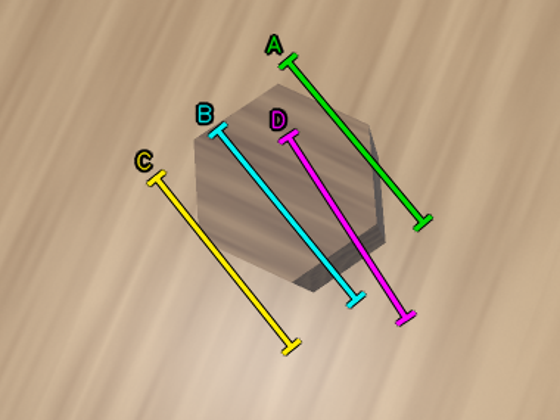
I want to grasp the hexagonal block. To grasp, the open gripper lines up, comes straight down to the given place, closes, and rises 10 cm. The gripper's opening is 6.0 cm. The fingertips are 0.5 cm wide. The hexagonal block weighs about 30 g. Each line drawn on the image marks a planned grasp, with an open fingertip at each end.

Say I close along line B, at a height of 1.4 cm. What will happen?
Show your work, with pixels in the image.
Open fingertips: [217, 130] and [356, 299]
Way in: clear.
The fingers overlap it by 1.7 cm from their tips.
Width at the pads: 4.3 cm
Once gripped, the pads press on it head-on.
Weight: about 30 g
Center of mass: [297, 195], 0.6 cm horizontally from the middle of where it's gripped
The pads can hold that.
Answer: It's held firmly, and lifts cleanly.
